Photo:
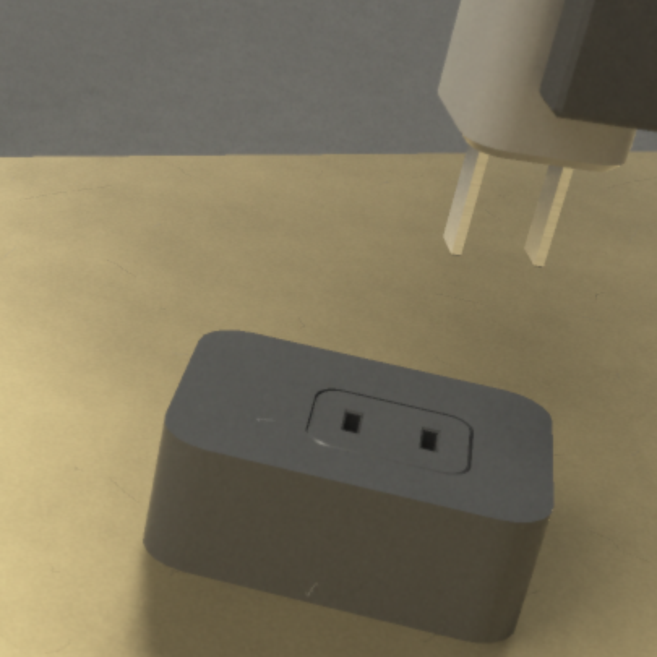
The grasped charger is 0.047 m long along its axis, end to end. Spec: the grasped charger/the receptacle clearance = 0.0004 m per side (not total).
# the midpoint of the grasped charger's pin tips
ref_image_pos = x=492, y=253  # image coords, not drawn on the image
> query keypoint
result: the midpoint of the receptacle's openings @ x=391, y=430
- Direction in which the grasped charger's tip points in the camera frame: [-0.16, 0.86, 0.48]
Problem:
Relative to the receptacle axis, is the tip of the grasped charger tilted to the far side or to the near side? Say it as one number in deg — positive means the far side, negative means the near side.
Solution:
1
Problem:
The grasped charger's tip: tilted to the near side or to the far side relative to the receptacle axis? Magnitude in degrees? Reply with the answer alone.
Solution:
1 degree to the far side
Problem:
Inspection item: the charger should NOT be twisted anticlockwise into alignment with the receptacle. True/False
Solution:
True
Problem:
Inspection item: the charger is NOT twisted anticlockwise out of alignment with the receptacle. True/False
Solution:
False
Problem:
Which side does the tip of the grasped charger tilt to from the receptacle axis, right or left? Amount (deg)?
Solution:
1 degree left
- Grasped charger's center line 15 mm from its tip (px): x=519, y=160
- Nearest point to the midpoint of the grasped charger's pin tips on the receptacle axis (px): x=439, y=237
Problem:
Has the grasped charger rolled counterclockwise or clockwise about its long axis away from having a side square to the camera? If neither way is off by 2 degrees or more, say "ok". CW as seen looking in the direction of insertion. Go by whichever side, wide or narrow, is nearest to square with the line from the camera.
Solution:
Counterclockwise
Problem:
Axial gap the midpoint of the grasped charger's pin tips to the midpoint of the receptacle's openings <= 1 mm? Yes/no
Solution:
No
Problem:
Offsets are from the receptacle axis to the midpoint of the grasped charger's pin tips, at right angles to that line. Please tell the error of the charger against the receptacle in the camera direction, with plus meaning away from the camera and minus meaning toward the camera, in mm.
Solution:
-1.6 mm
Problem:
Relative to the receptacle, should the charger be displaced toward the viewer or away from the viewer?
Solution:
Away from the viewer
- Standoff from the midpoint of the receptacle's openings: 33.6 mm
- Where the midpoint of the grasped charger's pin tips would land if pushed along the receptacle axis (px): x=439, y=447
